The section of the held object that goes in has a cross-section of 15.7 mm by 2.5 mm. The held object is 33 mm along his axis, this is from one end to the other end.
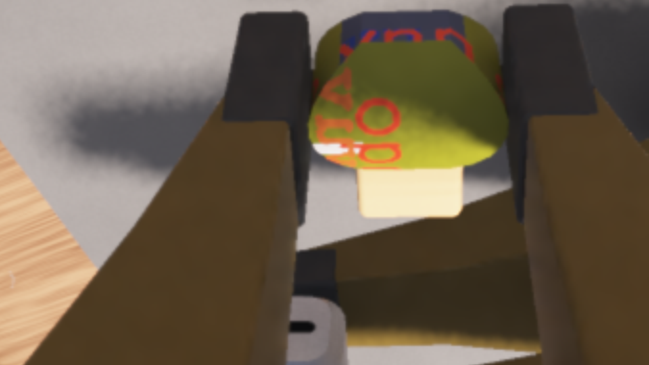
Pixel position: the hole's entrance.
(268, 326)
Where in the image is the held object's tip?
(409, 211)
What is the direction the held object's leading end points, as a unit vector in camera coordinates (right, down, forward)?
[0.06, 0.83, 0.55]
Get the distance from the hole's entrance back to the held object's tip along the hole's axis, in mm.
25.9
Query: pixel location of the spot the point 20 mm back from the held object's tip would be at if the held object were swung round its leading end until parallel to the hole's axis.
(407, 104)
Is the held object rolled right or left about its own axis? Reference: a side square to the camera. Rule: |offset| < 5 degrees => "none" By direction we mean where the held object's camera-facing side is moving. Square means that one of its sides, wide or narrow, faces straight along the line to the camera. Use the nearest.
none
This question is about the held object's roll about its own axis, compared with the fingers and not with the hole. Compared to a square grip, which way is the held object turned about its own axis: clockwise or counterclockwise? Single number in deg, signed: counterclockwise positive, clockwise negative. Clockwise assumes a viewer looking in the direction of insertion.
0
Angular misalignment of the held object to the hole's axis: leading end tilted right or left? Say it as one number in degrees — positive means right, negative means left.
0
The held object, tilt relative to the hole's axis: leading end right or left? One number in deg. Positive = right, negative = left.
0
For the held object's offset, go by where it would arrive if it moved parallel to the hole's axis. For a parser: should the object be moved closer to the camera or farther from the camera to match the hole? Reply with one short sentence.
It should be moved farther from the camera.
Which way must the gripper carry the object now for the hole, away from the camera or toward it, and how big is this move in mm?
Away from the camera, 3.2 mm.
